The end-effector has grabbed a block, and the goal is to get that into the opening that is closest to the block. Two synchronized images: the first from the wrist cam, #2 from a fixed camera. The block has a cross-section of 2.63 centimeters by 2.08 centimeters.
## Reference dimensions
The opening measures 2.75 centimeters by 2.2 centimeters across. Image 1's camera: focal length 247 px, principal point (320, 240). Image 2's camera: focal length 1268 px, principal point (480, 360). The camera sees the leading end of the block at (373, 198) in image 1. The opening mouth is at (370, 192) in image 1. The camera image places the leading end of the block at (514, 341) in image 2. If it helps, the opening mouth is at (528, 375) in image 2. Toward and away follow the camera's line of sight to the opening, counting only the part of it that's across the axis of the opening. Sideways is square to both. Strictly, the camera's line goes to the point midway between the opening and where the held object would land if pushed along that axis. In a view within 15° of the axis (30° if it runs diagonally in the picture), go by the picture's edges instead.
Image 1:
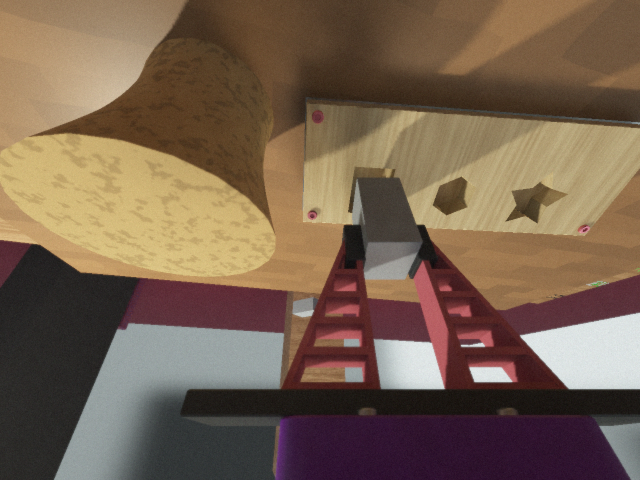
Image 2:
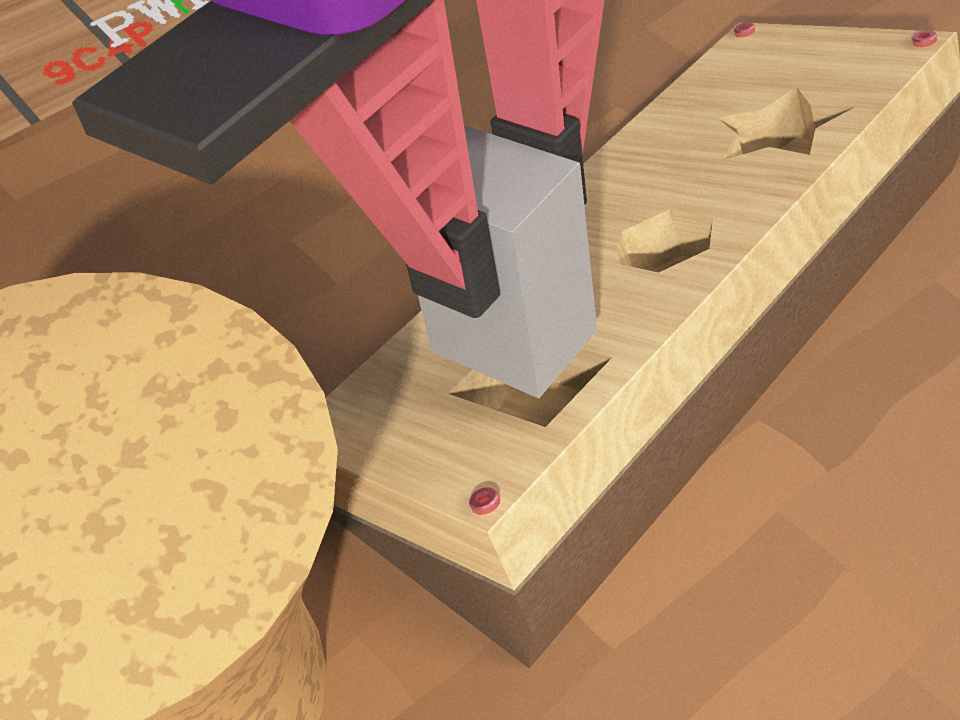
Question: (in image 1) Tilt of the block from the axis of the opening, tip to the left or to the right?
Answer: right

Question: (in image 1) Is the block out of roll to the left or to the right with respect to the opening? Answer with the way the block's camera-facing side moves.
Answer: left

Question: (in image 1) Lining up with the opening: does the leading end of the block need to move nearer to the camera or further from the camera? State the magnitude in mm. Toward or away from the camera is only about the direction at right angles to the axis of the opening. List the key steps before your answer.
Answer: Image 1: tip at (373, 198), opening at (370, 192)
Image 2: tip at (514, 341), opening at (528, 375)
Let g be the gap along the axis, d the offset away from image 1's camera, and s the offset to the right in image 1
s ≈ 0.2 mm
In image 1 it looks 3.8 mm out along the axis: 0.45 g + 0.89 d = 3.8
In image 2 it looks 7.5 mm out along the axis: 0.81 g - 0.21 d + 0.55 s = 7.5
Solving: g = 9.0 mm, d = -0.3 mm
Final answer: 0.3 mm further

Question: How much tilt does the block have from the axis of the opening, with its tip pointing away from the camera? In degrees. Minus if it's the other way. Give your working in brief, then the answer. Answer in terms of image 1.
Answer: Tip at (373, 198)
30 mm back along its center line: (383, 240)
If it were straight, that would be at (387, 228)
The difference has a component of 11.0 px further from the camera
At about 1.82 px/mm, that's 11.0 / 1.82 = 6.0 mm
Its back end leans asin(6.0 / 30) = 12° that way, so its tip points nearer to the camera
Final answer: -12

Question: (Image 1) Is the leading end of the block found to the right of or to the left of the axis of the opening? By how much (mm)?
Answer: 0.2 mm right
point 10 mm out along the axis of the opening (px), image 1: (373, 199)
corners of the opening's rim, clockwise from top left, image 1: (354, 166), (395, 169), (384, 214), (347, 212)
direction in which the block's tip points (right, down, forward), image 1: [0.00, -0.75, 0.66]
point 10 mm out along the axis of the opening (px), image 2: (514, 338)
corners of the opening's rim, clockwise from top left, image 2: (447, 393), (513, 329), (612, 357), (545, 427)
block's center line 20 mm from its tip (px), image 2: (501, 267)
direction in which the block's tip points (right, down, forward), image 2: [0.14, 0.68, 0.72]
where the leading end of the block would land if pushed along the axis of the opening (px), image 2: (527, 375)
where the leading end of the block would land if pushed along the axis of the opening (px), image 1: (370, 191)

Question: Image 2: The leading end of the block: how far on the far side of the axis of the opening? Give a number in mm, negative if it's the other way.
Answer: 0.3
